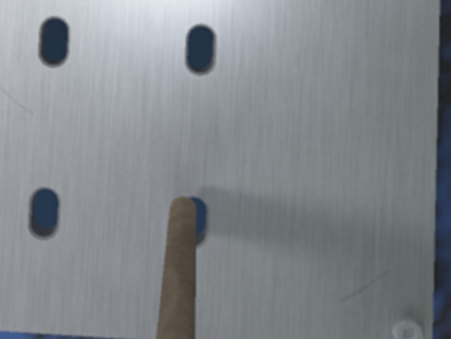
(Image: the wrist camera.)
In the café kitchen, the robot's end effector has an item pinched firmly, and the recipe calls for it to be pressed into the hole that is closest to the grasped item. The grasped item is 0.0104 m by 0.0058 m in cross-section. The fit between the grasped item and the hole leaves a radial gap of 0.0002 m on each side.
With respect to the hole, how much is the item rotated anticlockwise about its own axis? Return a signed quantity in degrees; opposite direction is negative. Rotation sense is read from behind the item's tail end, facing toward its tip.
2.6
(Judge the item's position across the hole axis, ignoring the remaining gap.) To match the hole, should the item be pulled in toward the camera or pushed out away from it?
Pushed out
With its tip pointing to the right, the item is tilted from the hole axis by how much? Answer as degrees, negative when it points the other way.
1.8
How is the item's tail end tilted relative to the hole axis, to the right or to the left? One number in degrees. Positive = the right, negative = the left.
-1.8
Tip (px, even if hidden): (182, 220)
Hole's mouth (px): (193, 222)
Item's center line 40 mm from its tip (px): (178, 308)
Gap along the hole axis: 10 mm
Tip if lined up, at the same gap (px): (194, 239)
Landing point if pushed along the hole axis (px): (182, 204)
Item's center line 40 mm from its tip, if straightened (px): (185, 308)
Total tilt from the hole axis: 1.8°
